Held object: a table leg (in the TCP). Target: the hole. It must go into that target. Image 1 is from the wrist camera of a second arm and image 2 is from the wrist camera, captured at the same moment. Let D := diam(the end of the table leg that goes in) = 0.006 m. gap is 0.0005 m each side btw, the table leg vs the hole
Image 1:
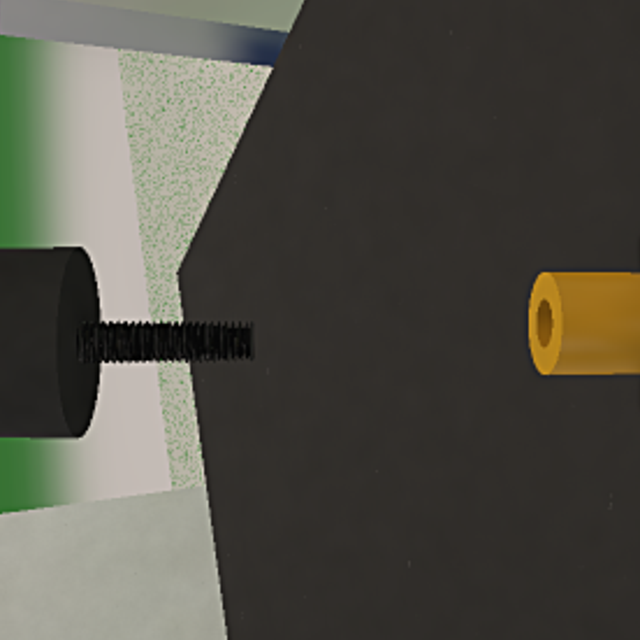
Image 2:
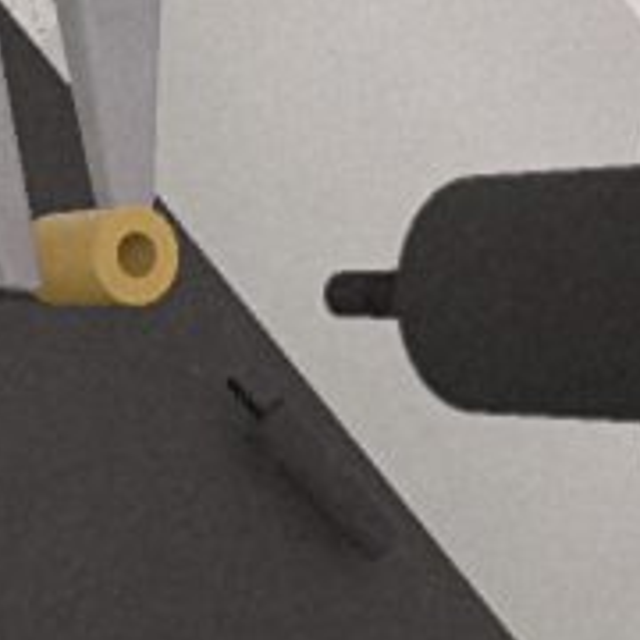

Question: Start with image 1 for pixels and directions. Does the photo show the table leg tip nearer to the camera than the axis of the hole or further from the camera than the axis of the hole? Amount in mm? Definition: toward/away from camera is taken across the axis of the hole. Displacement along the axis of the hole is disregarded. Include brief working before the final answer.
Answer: Image 1: tip at (253, 341), hole at (544, 323)
Image 2: tip at (340, 294), hole at (136, 254)
Let g be the gap along the axis, d the offset away from image 1's camera, and s the offset downward in image 1
s ≈ 2.5 mm
In image 1 it looks 40.4 mm out along the axis: 0.95 g + 0.32 d = 40.4
In image 2 it looks 6.2 mm across the axis (down is positive): 0.99 d - 0.16 s = 6.2
Solving: g = 40.3 mm, d = 6.7 mm
=> further, 6.7 mm
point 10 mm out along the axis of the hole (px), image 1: (475, 323)
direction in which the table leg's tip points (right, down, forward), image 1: [0.99, 0.00, 0.16]
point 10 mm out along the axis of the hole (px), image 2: (175, 252)
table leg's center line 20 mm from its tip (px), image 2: (460, 294)
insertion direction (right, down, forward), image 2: [-0.62, 0.03, 0.78]
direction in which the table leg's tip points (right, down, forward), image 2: [-0.62, 0.03, 0.78]
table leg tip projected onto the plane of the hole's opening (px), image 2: (159, 295)
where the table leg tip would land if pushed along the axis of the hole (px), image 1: (529, 340)
